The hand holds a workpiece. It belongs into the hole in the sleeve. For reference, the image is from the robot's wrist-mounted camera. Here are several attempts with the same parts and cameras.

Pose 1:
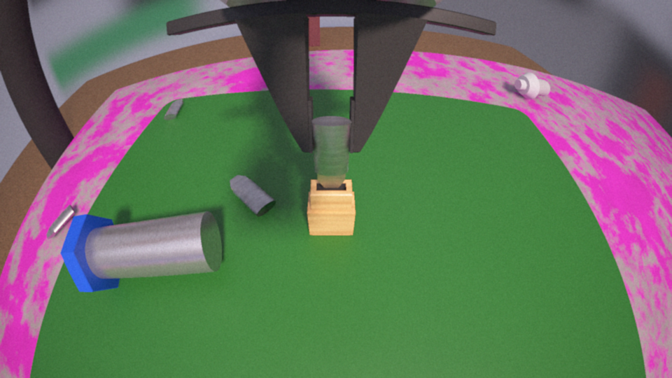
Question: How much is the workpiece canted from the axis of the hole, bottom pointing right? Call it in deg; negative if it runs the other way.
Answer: 0
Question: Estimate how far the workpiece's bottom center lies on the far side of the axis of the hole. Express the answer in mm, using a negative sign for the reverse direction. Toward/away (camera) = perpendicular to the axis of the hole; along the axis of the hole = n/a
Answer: 0.0
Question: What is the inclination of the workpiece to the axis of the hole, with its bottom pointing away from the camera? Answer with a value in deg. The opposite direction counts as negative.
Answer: 0
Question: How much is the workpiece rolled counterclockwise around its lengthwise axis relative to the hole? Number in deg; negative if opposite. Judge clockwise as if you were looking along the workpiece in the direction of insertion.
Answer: 0
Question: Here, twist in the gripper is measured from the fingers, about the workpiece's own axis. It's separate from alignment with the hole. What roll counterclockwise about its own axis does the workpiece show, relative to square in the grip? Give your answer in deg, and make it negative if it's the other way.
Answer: 0
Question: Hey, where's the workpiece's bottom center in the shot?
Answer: [331, 186]
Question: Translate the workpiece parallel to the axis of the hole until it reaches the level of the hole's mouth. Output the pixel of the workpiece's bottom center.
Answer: [331, 186]
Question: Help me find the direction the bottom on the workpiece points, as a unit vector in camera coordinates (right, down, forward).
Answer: [0.00, 0.66, 0.76]

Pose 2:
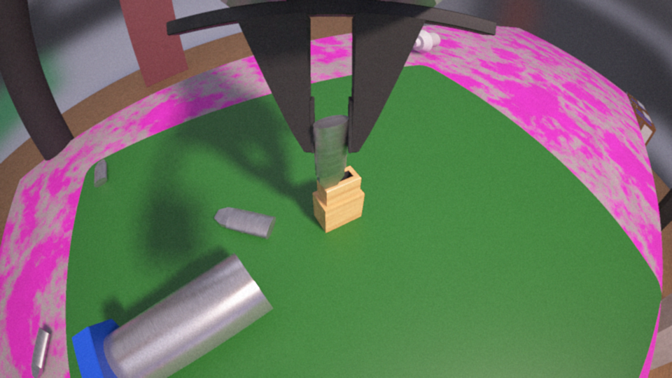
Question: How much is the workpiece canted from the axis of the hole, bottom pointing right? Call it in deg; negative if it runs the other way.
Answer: 0
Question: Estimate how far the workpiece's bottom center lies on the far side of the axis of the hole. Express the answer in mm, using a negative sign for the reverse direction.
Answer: -6.6
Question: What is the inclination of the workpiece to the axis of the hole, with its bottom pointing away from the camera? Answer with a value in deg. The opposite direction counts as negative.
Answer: 0
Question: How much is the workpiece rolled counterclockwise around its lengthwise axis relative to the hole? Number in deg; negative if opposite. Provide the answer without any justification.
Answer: -3
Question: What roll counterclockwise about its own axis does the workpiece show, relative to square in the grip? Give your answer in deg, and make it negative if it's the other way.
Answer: 27
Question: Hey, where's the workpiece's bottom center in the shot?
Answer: [330, 186]
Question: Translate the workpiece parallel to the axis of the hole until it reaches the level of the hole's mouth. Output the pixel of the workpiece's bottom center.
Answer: [330, 187]
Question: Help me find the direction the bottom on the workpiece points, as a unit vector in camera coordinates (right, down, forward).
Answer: [-0.01, 0.64, 0.76]

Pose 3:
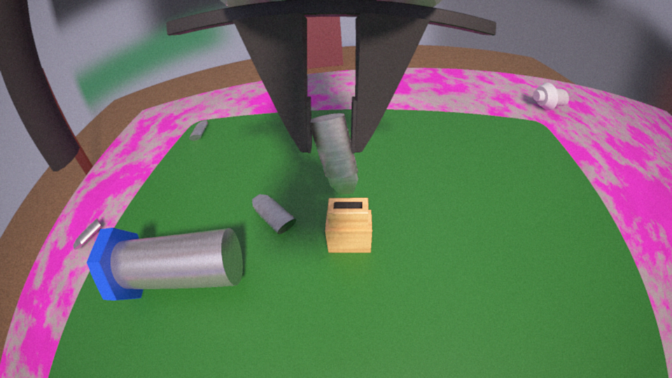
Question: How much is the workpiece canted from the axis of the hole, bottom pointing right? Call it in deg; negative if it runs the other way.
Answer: 10
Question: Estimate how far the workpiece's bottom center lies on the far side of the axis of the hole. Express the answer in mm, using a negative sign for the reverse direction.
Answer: -1.6
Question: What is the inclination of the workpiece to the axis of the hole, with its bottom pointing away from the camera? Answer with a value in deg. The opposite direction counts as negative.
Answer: -10
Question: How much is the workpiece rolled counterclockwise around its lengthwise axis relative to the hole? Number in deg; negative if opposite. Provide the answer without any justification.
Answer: -7
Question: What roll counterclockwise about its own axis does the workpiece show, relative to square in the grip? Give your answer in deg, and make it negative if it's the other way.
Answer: -12
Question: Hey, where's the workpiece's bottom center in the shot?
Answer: [346, 192]
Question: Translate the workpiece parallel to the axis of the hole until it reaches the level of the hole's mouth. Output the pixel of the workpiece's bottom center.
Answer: [347, 207]
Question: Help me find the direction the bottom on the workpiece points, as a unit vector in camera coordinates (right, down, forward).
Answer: [0.25, 0.79, 0.55]

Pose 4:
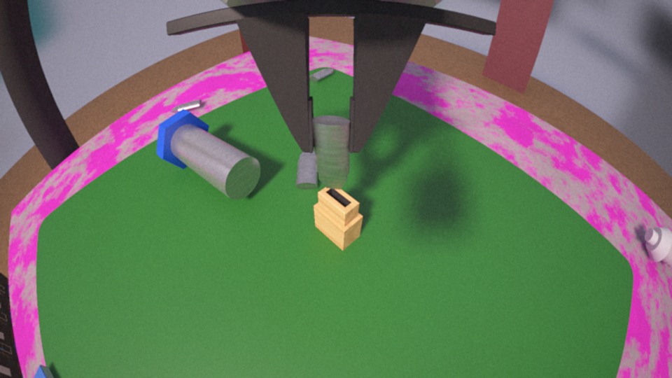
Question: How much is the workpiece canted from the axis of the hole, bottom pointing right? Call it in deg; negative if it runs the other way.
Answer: 2
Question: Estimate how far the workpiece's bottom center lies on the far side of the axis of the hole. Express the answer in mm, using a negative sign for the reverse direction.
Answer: -2.8
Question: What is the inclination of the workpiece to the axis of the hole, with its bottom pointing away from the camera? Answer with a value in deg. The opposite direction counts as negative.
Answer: -2
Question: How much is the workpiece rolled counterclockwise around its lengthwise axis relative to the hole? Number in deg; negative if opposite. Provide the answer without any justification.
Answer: 35
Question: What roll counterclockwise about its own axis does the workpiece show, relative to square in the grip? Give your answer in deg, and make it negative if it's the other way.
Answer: -11
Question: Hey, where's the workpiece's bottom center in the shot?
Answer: [333, 187]
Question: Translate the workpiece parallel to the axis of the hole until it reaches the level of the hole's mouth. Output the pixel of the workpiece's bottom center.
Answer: [333, 201]
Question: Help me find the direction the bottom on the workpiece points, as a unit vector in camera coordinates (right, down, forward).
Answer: [0.03, 0.68, 0.73]
